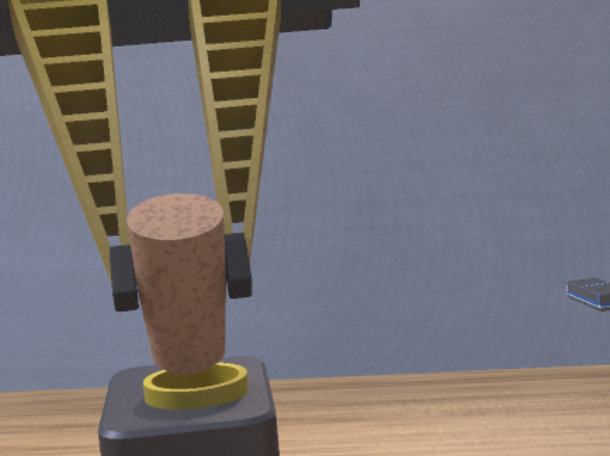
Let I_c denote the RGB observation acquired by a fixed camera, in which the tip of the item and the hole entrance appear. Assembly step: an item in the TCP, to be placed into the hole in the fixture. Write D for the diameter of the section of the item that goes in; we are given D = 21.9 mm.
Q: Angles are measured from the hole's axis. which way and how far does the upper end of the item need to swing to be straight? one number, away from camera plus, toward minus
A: +21°
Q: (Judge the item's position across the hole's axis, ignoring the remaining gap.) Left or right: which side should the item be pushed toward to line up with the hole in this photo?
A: right
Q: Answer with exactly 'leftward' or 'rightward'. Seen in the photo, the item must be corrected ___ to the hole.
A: rightward
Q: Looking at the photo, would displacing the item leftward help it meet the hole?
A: No
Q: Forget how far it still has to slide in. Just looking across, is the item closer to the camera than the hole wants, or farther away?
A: closer
